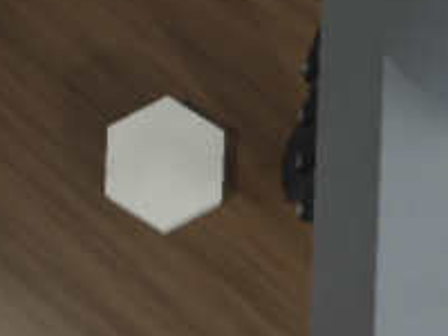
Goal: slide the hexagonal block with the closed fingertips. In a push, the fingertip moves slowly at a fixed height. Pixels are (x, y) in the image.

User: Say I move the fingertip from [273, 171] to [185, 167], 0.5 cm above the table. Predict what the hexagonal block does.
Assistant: It slides along with almost no turn.

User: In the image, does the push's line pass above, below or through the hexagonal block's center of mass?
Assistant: Through it

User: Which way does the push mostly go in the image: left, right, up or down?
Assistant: left
